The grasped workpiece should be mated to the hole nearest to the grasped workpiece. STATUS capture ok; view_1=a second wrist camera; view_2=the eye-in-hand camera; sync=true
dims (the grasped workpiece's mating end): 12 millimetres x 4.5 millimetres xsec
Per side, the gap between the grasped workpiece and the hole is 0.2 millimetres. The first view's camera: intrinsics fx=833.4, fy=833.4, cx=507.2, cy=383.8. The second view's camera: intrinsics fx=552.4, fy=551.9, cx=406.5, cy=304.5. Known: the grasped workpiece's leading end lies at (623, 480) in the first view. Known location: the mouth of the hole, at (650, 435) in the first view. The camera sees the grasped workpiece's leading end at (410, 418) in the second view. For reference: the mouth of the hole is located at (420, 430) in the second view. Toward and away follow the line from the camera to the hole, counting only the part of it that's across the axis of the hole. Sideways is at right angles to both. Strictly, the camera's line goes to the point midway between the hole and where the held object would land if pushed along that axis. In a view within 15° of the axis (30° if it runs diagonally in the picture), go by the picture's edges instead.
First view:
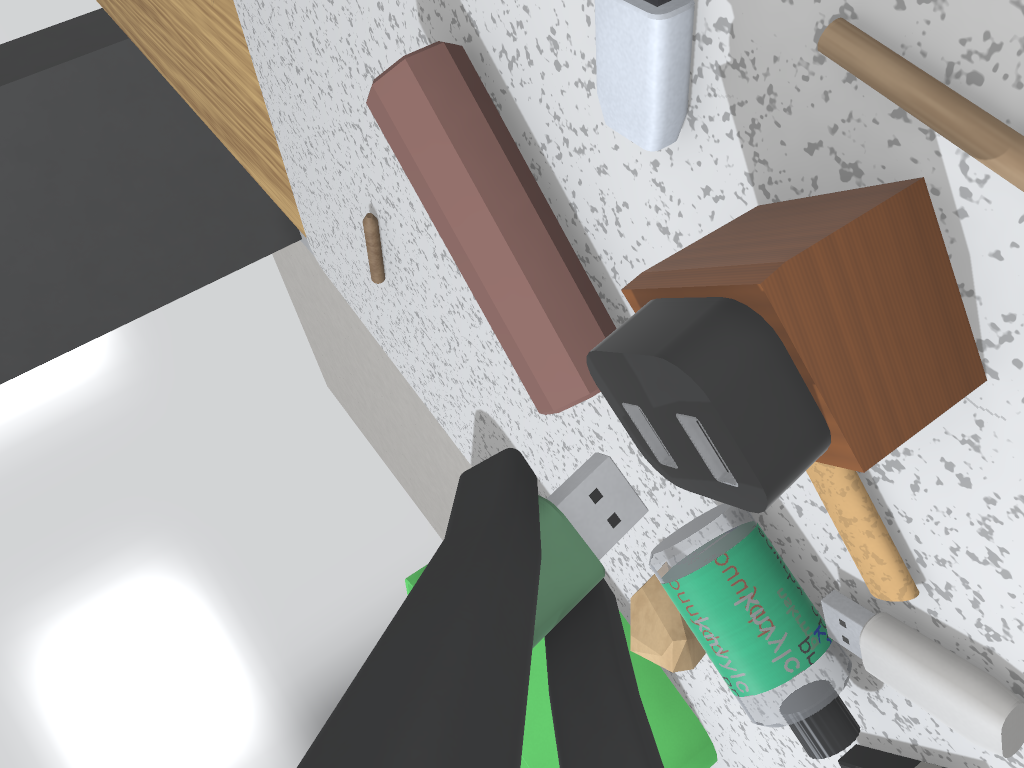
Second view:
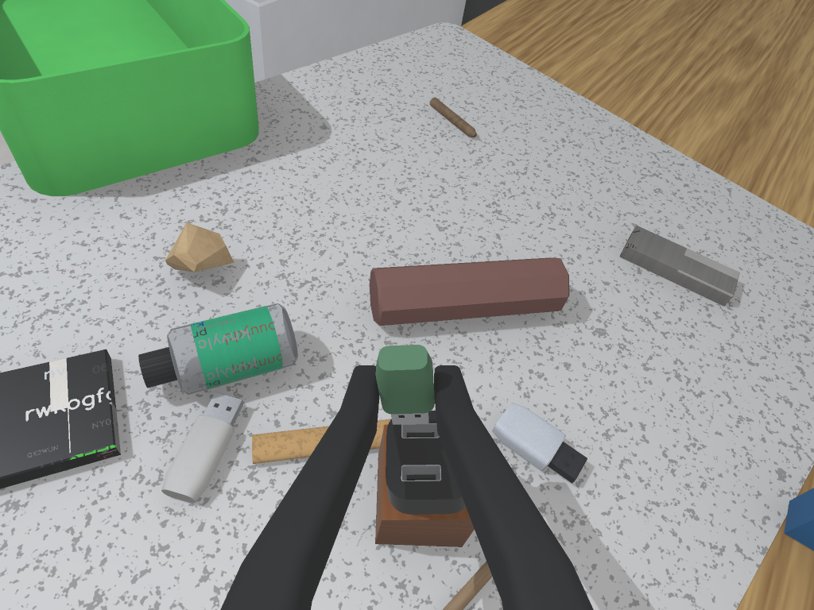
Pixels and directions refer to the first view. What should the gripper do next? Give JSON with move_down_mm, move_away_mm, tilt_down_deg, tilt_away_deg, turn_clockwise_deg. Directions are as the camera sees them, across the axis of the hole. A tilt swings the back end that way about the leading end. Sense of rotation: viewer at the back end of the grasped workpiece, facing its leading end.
{"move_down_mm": -2.4, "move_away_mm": -2.1, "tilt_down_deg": -2, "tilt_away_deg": -1, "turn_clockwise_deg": 0}
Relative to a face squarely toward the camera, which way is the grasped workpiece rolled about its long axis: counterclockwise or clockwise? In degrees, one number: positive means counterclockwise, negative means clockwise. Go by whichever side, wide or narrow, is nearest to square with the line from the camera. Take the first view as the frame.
-29
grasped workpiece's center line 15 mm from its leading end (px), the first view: (556, 545)
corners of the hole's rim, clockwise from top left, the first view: (622, 403), (638, 407), (677, 467), (660, 462)
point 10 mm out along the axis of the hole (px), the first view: (605, 475)
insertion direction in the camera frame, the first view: [0.74, -0.61, 0.26]
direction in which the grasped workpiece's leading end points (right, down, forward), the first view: [0.73, -0.64, 0.25]
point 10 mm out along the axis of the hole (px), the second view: (420, 416)
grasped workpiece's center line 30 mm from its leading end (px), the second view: (404, 369)
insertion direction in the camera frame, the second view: [0.03, 0.63, 0.78]
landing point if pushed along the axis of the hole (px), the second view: (411, 428)
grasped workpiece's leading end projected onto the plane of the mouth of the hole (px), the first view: (657, 449)
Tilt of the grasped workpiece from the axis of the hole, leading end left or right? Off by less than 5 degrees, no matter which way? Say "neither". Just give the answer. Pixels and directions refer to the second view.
neither
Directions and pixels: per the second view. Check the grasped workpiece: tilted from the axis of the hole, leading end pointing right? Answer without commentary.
yes
